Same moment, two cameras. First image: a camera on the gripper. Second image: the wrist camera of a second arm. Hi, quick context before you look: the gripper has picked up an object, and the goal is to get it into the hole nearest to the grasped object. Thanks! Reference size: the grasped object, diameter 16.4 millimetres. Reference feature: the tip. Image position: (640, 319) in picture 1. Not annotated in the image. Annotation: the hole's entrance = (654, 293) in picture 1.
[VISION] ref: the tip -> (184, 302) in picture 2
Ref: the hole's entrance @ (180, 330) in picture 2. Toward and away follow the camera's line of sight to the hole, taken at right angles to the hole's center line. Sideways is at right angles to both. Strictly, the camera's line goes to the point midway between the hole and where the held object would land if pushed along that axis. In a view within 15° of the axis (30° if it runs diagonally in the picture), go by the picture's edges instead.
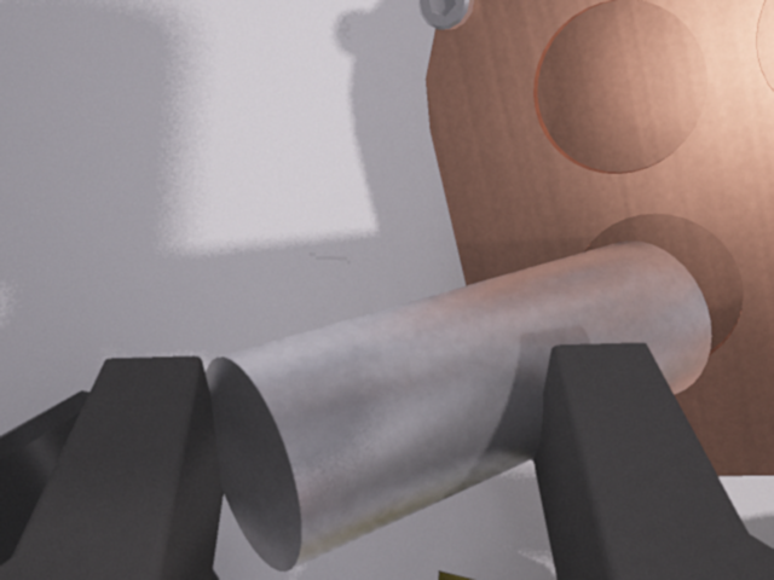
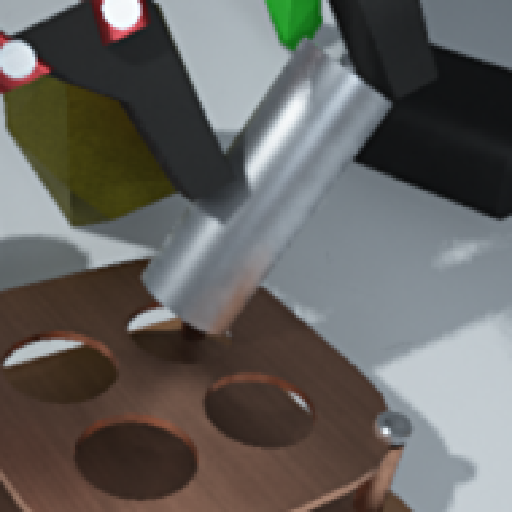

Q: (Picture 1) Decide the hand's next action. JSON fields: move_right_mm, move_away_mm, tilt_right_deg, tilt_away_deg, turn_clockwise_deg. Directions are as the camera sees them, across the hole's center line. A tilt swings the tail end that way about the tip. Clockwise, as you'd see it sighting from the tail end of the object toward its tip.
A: {"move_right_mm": 0.0, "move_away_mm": -1.8, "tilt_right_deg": 26, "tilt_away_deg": -15, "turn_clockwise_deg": 0}
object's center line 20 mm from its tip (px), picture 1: (493, 373)
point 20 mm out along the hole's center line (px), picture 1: (620, 357)
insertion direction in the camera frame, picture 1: [0.43, -0.27, 0.86]
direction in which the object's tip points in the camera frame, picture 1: [0.82, -0.23, 0.52]
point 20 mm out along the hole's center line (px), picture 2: (196, 223)
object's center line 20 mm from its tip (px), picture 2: (255, 202)
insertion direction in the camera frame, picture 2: [-0.17, 0.77, 0.61]
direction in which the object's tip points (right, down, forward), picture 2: [-0.58, 0.76, 0.30]
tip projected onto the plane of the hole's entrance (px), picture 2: (181, 323)
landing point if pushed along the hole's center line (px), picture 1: (646, 307)
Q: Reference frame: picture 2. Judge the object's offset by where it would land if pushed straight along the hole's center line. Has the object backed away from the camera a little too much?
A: Yes
